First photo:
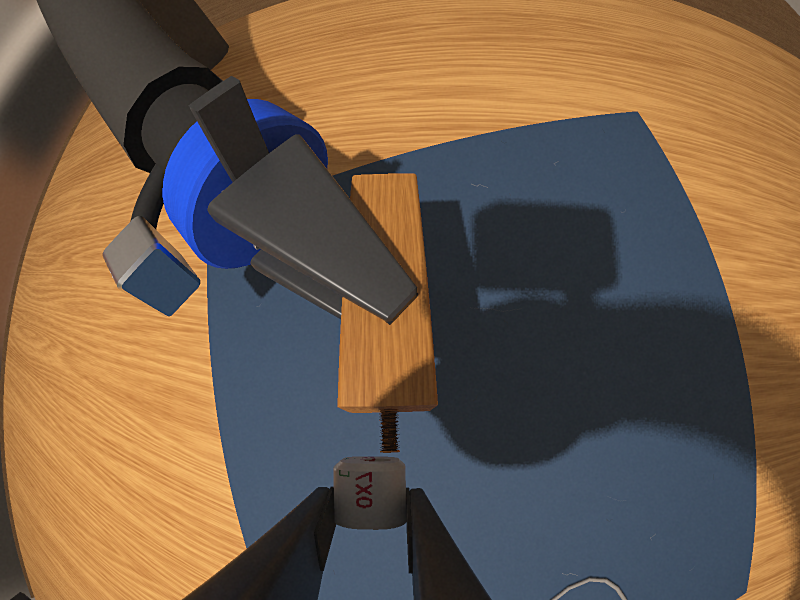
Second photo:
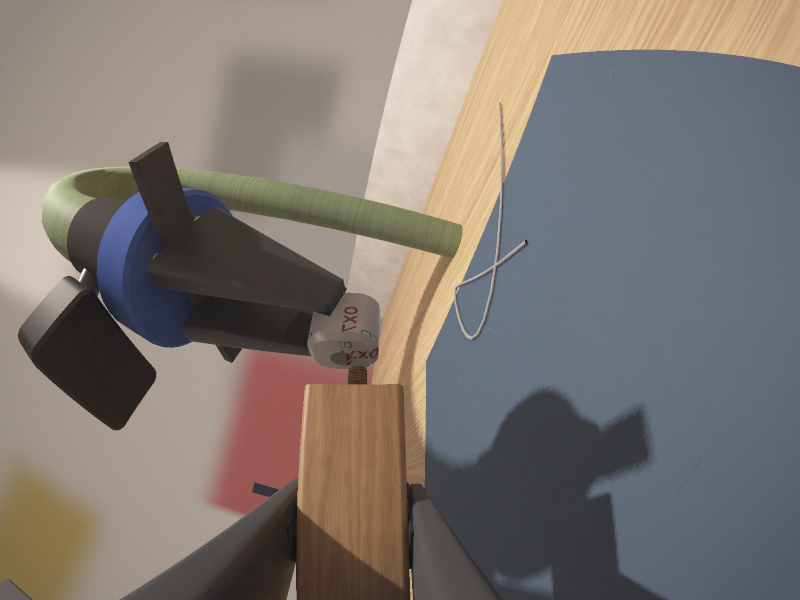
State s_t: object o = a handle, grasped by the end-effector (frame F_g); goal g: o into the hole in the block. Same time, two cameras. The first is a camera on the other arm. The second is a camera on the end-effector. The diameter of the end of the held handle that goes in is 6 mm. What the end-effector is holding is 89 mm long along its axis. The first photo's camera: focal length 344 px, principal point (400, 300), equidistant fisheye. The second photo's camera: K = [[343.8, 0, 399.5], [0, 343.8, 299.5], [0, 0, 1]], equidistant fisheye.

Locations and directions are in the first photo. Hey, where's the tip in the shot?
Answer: (389, 452)
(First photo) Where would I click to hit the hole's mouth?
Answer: (377, 459)
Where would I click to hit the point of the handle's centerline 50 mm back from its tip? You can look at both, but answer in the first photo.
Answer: (386, 289)
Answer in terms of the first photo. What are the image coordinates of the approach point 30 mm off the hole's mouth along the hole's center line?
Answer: (376, 352)
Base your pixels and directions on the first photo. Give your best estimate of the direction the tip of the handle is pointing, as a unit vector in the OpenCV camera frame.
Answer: [0.03, 0.93, -0.38]
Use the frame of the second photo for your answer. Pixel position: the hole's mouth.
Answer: (342, 359)
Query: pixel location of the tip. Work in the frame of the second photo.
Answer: (357, 370)
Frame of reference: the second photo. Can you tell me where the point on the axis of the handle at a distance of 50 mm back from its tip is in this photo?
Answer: (355, 538)
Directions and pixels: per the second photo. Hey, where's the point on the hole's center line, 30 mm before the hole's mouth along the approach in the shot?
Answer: (333, 454)
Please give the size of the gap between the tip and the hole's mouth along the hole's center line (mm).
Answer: 1.7 mm
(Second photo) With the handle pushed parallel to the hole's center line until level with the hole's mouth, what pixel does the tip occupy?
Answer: (358, 365)
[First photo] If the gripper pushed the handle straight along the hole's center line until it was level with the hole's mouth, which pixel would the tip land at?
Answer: (390, 458)
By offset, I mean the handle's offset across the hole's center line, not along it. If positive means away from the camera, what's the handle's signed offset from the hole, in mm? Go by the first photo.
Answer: +4.4 mm
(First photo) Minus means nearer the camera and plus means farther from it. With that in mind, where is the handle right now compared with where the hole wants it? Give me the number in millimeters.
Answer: +4.4 mm
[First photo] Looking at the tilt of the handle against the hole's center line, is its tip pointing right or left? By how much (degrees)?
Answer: right, 0.7°
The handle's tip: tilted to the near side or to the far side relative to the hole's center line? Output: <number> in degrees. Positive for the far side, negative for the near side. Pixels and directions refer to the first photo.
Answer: -2.2
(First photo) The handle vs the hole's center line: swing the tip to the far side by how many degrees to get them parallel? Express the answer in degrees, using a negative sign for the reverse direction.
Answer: +2.2
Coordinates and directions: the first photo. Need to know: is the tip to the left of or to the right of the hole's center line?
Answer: right
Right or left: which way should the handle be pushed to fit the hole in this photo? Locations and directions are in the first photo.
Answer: It should be pushed to the left.
